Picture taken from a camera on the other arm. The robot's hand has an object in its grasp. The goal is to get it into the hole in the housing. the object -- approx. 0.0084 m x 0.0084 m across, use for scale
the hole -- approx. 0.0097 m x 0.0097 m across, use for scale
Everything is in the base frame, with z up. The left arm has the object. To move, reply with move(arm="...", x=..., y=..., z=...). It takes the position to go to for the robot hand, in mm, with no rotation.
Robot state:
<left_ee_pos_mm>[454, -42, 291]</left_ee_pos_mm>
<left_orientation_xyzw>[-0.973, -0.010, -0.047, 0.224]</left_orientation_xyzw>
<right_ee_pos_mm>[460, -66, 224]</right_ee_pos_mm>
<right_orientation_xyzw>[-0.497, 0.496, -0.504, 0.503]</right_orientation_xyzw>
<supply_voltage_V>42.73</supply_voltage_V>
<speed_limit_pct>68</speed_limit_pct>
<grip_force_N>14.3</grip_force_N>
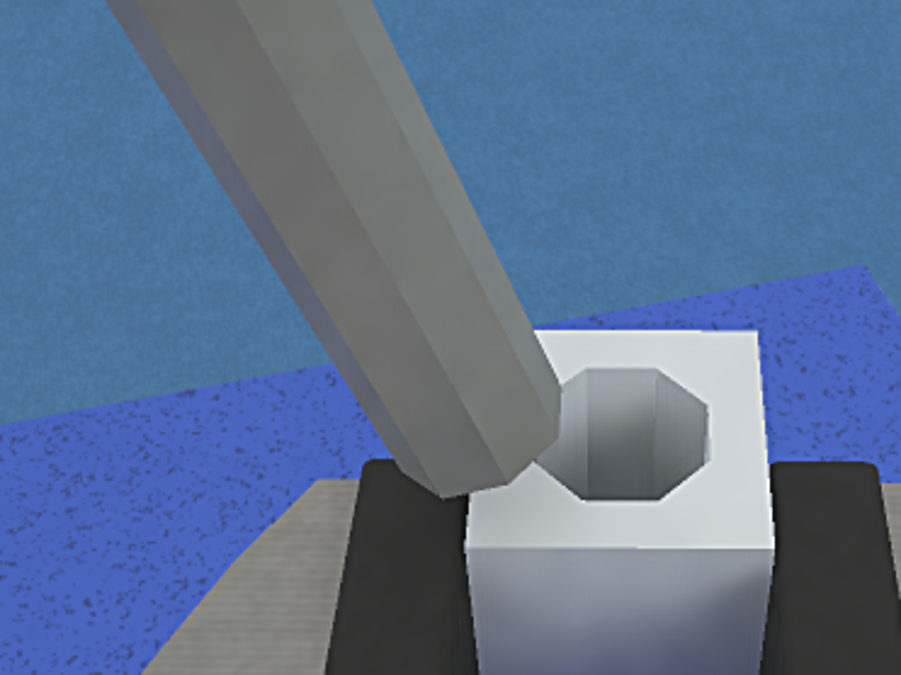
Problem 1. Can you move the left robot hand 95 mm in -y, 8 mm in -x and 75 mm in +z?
move(arm="left", x=446, y=-137, z=366)
